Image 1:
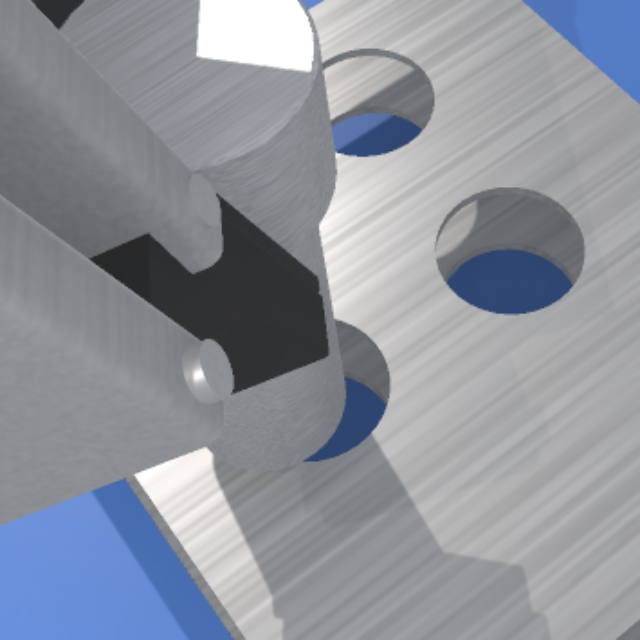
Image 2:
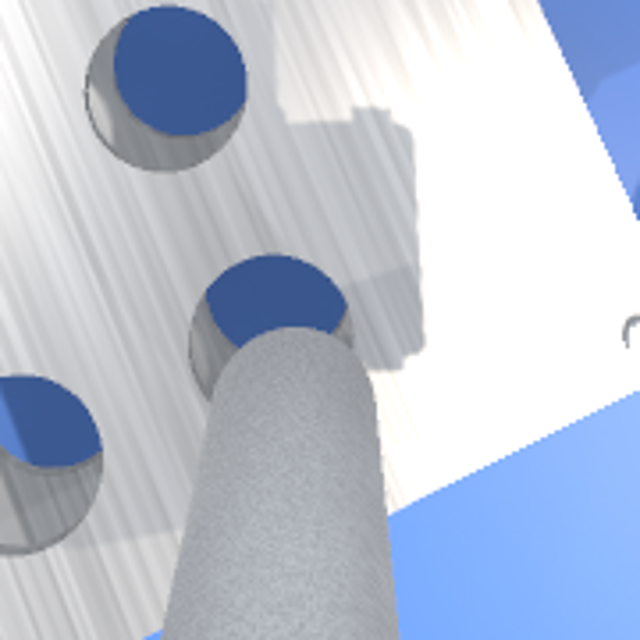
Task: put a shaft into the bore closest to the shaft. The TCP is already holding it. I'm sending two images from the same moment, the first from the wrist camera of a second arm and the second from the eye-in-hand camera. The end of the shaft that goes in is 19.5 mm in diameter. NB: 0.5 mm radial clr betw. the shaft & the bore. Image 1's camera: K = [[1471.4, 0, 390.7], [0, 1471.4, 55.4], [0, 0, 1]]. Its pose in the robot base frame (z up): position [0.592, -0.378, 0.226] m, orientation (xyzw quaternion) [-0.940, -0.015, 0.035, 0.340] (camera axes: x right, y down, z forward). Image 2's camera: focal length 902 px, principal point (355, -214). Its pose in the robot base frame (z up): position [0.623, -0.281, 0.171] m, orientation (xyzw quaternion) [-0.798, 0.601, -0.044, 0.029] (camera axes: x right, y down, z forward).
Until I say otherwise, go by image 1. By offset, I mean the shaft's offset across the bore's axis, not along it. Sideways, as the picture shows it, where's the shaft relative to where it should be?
Too far left
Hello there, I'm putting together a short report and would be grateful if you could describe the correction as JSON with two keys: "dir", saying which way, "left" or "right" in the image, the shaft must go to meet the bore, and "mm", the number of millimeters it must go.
{"dir": "right", "mm": 5.6}
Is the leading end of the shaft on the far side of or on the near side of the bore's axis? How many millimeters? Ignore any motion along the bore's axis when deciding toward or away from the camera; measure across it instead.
2.8 mm to the near side
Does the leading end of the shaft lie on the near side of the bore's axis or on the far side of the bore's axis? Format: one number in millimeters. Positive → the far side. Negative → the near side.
-2.8
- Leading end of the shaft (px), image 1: (268, 397)
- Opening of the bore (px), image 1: (311, 387)
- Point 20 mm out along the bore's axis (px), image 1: (294, 308)
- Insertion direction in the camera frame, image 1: [0.06, 0.64, 0.77]
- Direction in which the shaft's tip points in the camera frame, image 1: [0.06, 0.64, 0.77]
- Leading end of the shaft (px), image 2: (293, 414)
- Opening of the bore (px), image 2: (271, 341)
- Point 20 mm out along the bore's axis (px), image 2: (260, 442)
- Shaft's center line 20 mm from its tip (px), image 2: (286, 539)
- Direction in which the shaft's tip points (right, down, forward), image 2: [-0.04, 0.10, 0.99]
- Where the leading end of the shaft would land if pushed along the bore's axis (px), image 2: (294, 388)
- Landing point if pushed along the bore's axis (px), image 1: (273, 416)
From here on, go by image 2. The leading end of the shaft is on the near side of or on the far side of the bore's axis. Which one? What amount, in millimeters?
5.3 mm to the far side
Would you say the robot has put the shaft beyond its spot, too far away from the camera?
Yes
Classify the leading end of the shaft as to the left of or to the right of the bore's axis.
Right
